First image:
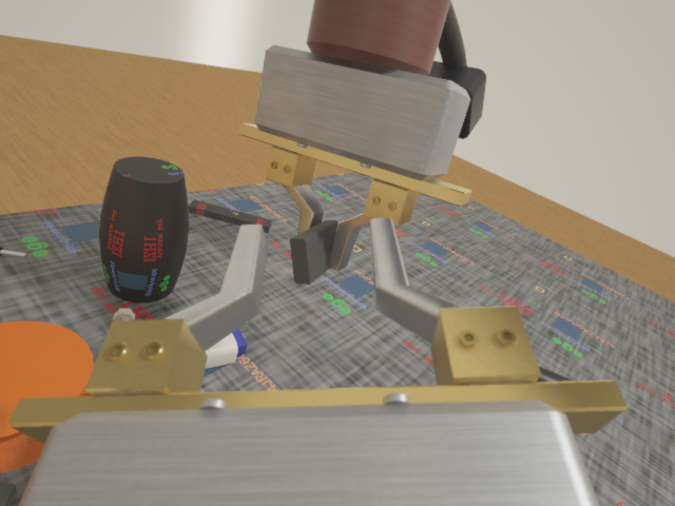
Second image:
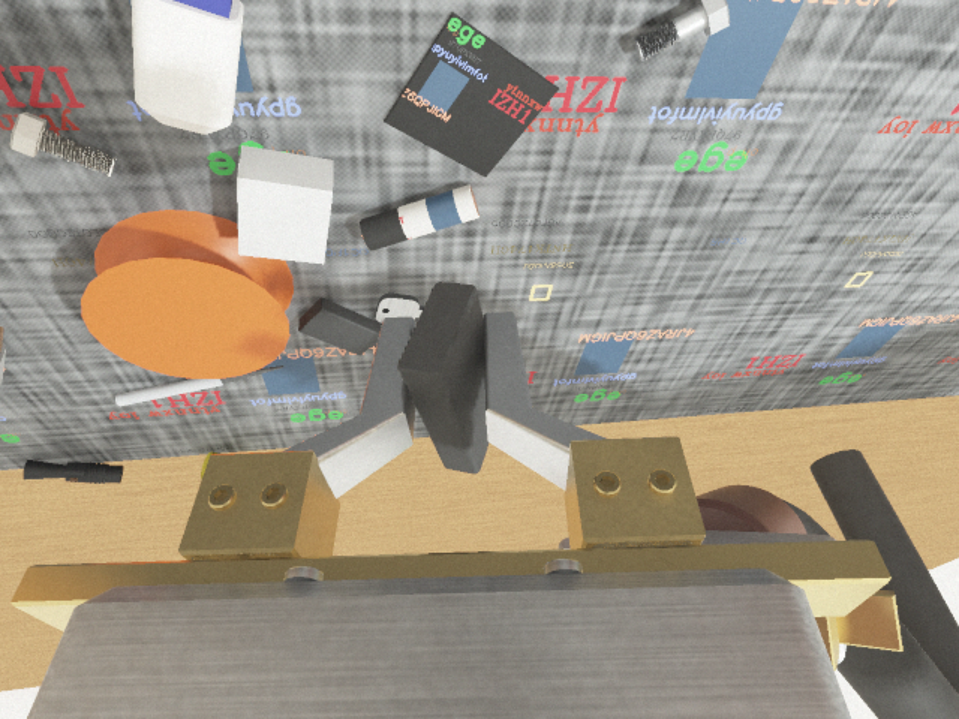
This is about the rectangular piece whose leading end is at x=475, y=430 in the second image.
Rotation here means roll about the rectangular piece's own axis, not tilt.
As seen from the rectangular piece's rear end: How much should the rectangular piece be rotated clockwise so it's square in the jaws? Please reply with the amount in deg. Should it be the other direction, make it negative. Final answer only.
-18
